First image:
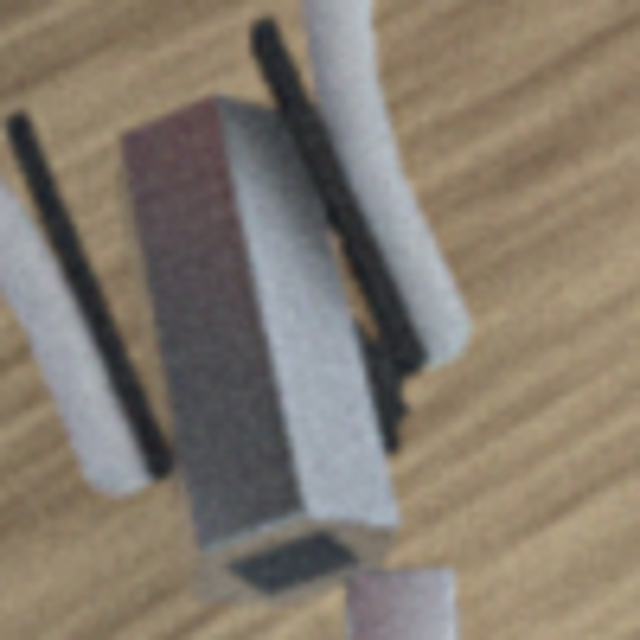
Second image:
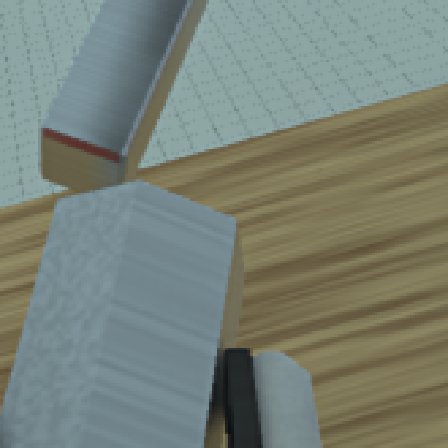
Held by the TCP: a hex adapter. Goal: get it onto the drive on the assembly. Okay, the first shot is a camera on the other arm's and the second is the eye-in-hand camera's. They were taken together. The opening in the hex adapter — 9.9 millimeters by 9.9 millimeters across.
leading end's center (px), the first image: (294,563)
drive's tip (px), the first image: (399,585)
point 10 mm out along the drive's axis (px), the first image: (393,480)
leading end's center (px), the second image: (152,235)
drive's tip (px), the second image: (79,171)
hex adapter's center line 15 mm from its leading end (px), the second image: (122,384)
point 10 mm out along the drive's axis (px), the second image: (40,256)
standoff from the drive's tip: 3.1 mm
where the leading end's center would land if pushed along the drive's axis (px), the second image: (163,208)
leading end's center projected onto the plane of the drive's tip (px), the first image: (296,596)
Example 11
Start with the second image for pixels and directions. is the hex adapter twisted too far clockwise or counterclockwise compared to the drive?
clockwise
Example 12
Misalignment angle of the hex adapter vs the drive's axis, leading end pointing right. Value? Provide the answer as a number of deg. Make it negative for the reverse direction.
-9
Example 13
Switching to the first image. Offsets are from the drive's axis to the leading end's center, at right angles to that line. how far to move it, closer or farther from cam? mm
closer, 1.6 mm
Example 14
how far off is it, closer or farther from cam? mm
farther, 1.6 mm
